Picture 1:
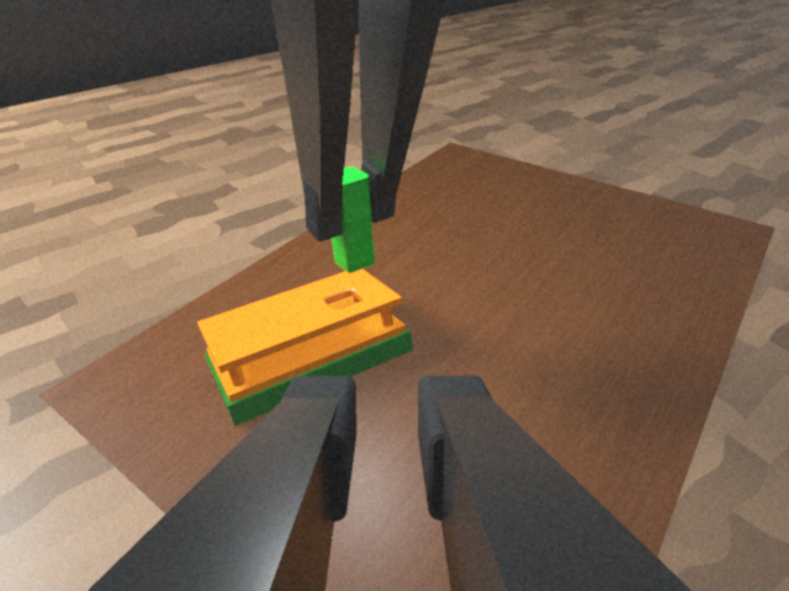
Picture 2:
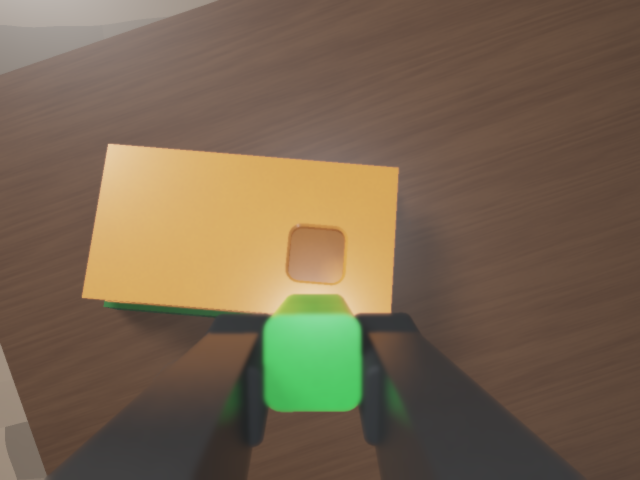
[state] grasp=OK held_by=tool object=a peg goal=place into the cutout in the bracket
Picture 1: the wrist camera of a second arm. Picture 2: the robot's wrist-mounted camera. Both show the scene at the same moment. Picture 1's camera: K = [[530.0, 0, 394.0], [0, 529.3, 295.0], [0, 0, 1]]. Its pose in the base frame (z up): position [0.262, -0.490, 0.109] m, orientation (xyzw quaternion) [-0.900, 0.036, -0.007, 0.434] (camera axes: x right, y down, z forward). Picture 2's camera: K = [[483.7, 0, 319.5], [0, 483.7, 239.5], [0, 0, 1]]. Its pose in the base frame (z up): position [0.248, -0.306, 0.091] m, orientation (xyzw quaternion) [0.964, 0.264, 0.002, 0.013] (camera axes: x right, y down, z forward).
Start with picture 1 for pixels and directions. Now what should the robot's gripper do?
Tilt the peg's rear end 3° left and 8° to the far side, pivoting on its tip. Roll it 5° clockwise, as seen from its rear end. Shift the peg 7 mm left and 17 mm to the far side. Then guide it straight in.
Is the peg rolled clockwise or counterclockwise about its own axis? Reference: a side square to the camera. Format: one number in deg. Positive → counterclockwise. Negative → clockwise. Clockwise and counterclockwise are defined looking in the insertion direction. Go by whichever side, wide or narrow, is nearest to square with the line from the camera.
28
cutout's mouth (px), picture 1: [343, 298]
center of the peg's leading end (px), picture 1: [354, 261]
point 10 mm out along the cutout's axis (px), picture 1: [339, 277]
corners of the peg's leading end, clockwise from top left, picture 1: [332, 260], [359, 250], [377, 263], [349, 274]
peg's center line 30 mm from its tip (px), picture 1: [346, 188]
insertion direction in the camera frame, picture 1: [0.12, 0.88, 0.46]
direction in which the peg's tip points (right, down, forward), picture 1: [0.05, 0.81, 0.58]
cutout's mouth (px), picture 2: [316, 253]
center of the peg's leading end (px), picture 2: [314, 324]
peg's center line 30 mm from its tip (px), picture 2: [312, 355]
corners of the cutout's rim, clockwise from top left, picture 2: [291, 224], [346, 229], [342, 283], [286, 279]
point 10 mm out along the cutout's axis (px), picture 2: [317, 247]
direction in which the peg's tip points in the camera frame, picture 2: [0.00, 0.03, 1.00]
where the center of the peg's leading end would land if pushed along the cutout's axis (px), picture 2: [314, 325]
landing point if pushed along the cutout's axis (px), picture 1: [363, 314]
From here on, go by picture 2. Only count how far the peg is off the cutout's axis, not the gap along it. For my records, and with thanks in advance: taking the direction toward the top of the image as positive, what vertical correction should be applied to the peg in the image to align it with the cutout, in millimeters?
+18 mm
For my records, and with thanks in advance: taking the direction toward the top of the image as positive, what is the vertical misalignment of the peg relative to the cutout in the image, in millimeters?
-18 mm
